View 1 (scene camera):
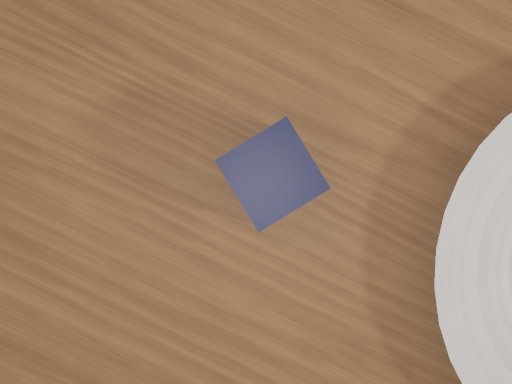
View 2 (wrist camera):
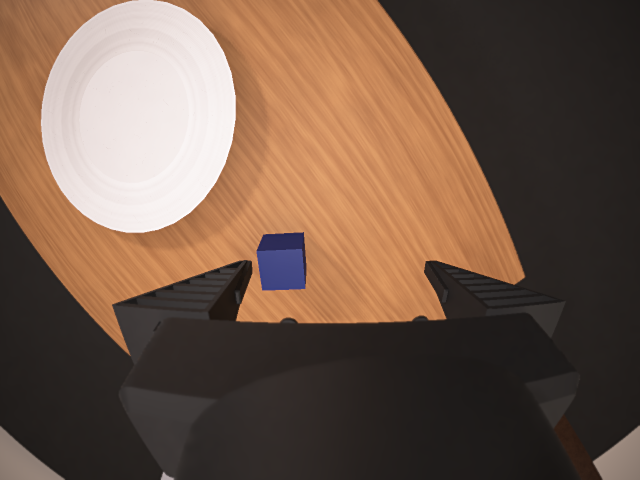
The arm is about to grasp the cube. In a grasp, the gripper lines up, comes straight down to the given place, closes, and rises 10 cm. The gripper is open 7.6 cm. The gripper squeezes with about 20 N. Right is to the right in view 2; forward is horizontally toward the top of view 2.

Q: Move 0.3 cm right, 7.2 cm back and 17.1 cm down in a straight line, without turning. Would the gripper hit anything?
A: Yes
